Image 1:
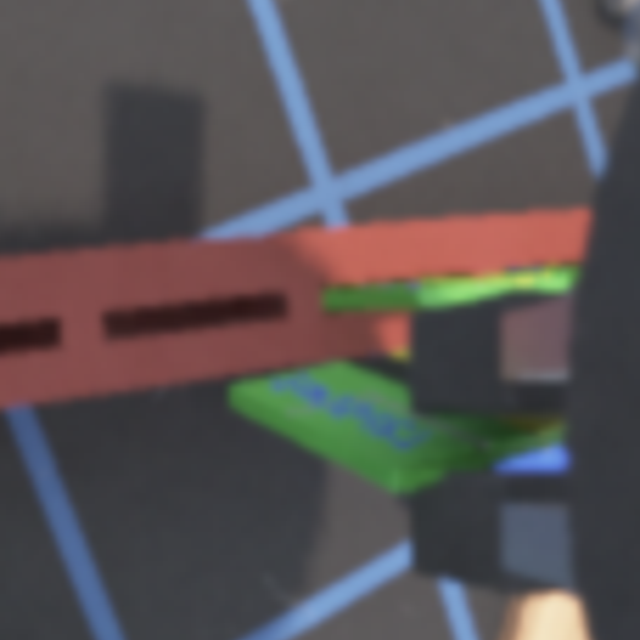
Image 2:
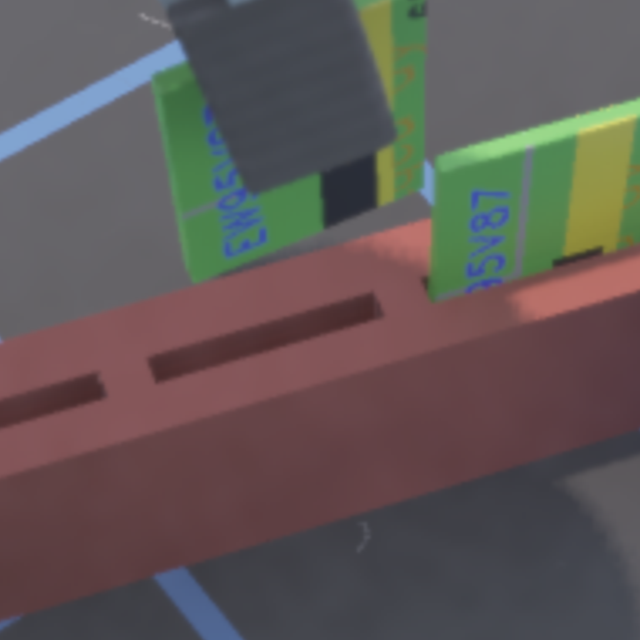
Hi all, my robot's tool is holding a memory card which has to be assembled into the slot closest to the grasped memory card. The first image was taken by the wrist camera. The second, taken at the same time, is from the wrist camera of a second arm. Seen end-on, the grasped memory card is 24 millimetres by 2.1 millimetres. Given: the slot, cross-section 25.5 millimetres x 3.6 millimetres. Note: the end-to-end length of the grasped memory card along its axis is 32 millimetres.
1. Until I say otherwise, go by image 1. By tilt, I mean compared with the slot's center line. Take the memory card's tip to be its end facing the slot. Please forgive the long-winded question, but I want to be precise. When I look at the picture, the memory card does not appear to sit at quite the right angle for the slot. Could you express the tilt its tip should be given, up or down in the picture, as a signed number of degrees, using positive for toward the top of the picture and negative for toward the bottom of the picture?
-10.0°

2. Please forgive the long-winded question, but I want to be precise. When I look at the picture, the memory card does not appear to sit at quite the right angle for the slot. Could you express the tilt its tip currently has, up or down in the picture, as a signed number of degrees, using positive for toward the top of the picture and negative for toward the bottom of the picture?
+10.0°

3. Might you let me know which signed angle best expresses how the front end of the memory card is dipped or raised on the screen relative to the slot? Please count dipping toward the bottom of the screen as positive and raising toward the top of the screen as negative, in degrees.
-10.0°

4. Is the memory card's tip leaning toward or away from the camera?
It's leaning away from the camera.

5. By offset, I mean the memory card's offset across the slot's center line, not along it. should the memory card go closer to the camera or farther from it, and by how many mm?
closer to the camera, 3.4 mm

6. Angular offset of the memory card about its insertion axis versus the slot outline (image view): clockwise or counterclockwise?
counterclockwise

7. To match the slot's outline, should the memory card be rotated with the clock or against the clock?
with

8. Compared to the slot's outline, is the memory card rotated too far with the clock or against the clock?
against

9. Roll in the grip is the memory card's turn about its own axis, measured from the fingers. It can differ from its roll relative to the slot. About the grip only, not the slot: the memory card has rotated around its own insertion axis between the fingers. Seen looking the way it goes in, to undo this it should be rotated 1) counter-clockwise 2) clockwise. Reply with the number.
2

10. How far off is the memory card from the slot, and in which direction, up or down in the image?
6.1 mm down
